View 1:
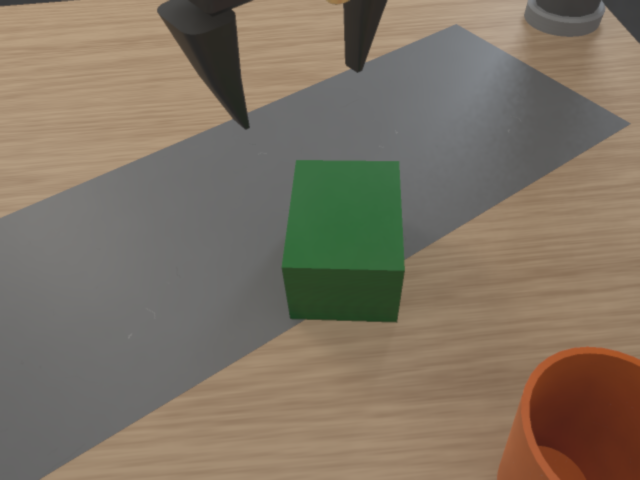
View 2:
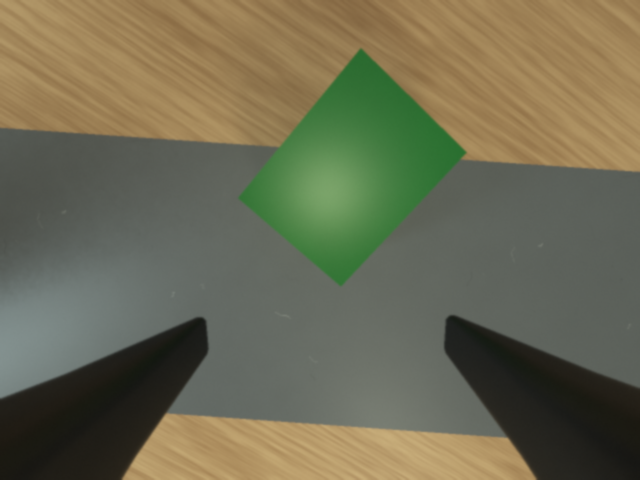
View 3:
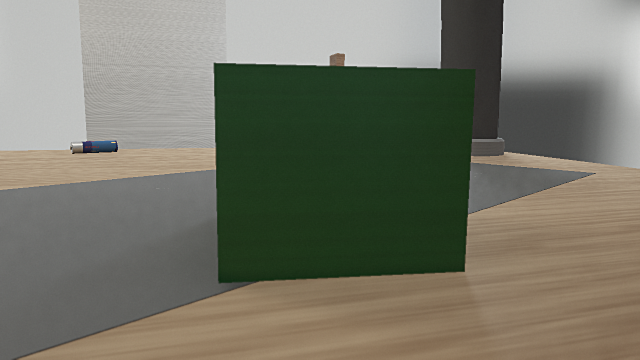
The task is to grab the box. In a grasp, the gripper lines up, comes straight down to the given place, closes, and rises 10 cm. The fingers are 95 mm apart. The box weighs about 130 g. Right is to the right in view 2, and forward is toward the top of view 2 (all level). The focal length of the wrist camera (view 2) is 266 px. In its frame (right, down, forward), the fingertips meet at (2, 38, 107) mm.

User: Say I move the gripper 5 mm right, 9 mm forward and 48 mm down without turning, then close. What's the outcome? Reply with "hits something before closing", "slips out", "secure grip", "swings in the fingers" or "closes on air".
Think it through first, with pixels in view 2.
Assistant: Open fingertips: (251, 278) and (417, 276)
Their height above the table: 72 mm
Way in: clear.
Between the pads: nothing. They close 6 mm short of it.
Answer: closes on air

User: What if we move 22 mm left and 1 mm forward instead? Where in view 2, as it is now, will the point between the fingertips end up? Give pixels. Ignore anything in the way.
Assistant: (271, 331)

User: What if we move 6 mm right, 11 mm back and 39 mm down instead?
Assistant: (336, 315)

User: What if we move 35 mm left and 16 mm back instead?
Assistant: (241, 369)

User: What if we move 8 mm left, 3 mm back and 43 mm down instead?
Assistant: (310, 299)
